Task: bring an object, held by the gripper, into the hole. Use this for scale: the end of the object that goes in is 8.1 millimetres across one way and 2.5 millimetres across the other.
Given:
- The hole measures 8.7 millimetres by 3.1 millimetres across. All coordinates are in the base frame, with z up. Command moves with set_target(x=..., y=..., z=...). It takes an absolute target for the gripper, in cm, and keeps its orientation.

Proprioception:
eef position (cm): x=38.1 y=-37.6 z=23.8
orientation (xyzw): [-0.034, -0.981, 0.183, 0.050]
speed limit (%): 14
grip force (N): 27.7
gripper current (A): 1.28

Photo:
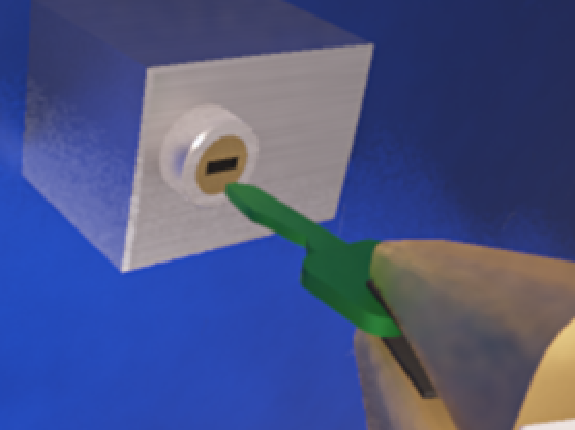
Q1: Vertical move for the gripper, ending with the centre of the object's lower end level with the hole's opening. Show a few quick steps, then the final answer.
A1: Now at x=38.1 y=-37.6 z=23.8
Move by x=0.0 y=0.0 z=-0.9
x: 38.1 + 0.0 = 38.1
y: -37.6 + 0.0 = -37.6
z: 23.8 - 0.9 = 22.9
=> set_target(x=38.1, y=-37.6, z=22.9)

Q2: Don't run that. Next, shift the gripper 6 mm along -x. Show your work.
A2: Now at x=38.1 y=-37.6 z=23.8
Move by x=-0.6 y=0.0 z=0.0
x: 38.1 - 0.6 = 37.5
y: -37.6 + 0.0 = -37.6
z: 23.8 + 0.0 = 23.8
=> set_target(x=37.5, y=-37.6, z=23.8)
